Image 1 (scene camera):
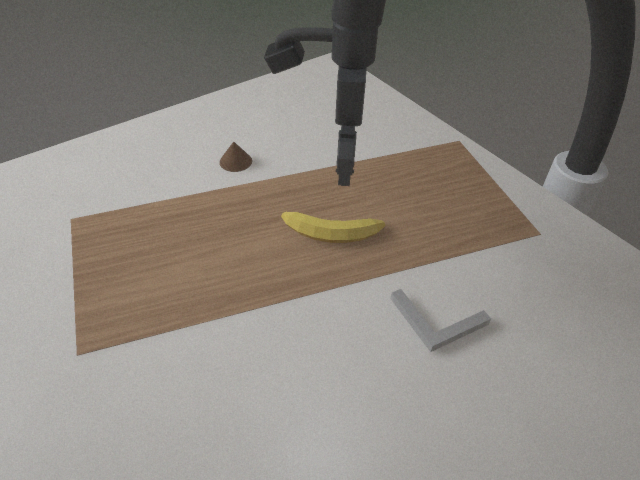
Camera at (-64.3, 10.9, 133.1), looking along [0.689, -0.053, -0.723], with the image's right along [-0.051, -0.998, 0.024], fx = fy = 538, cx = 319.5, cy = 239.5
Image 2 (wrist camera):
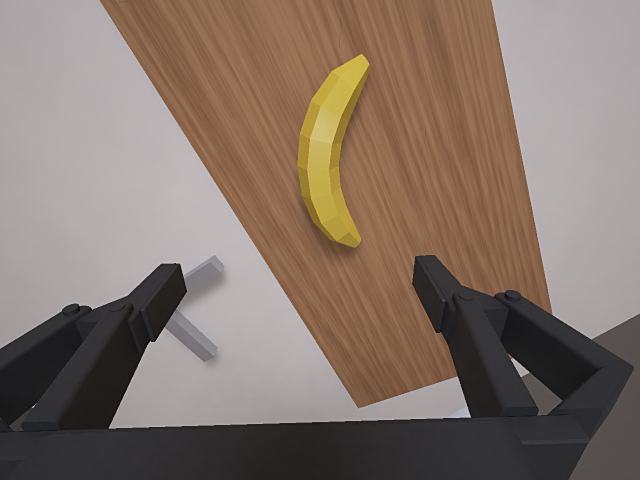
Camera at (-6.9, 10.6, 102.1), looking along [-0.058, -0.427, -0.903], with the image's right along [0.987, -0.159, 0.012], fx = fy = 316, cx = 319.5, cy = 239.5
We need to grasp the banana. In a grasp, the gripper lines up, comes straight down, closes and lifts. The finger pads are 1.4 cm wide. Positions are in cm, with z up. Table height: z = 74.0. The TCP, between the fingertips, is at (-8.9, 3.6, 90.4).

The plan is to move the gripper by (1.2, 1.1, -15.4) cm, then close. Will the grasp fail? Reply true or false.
false

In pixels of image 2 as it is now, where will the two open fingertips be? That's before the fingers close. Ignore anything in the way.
(260, 167) and (376, 164)
